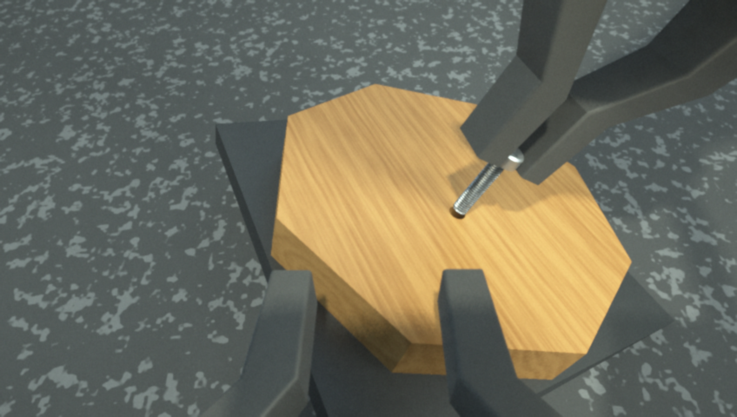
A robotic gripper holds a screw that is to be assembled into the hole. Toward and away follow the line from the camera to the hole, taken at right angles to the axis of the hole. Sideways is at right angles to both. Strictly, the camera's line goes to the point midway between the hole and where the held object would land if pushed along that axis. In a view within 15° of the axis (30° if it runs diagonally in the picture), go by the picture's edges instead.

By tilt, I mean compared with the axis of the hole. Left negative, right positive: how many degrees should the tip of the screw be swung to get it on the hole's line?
9°
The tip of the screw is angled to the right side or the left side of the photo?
It is angled to the left side.
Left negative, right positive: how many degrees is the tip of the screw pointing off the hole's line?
-9°
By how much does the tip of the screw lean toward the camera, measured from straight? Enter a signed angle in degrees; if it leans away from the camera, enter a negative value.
7°
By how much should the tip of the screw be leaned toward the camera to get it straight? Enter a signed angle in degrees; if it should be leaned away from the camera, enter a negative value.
-7°
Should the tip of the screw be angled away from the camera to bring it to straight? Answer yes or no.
yes
